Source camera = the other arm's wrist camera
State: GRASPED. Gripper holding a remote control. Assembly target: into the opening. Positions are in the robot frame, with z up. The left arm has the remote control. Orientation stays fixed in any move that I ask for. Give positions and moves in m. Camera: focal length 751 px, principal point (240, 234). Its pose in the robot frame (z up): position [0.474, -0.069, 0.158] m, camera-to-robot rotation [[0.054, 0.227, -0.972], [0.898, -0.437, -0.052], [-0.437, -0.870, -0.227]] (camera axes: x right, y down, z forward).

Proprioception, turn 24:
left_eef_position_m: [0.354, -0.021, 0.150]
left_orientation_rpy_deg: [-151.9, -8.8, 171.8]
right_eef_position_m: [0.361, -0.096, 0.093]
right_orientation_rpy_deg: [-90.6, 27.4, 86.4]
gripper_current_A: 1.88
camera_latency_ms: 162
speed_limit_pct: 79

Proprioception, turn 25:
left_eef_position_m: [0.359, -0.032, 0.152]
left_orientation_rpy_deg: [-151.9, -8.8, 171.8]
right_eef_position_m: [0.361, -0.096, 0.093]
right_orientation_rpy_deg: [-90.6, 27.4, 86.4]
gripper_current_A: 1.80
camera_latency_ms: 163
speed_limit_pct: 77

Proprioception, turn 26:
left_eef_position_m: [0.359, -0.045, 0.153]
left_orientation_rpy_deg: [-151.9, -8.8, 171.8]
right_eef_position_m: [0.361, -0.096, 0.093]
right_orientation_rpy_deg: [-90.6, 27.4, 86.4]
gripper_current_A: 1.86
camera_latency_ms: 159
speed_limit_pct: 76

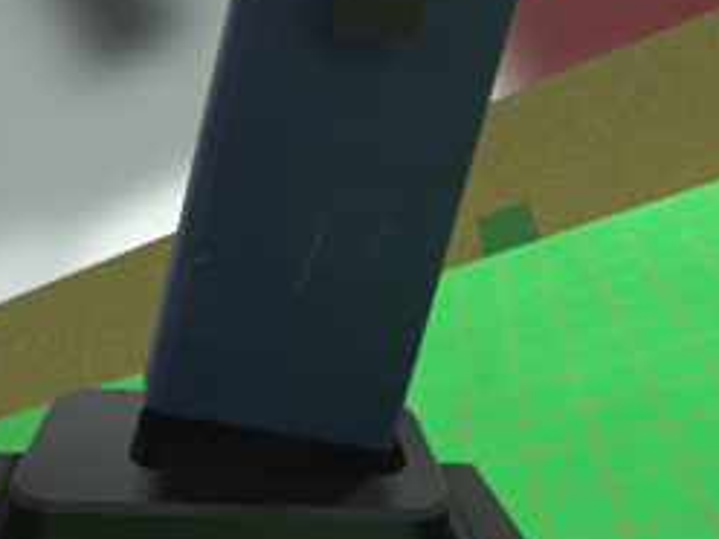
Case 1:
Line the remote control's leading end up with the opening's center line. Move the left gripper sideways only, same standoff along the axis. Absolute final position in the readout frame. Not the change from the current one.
[0.357, -0.044, 0.153]
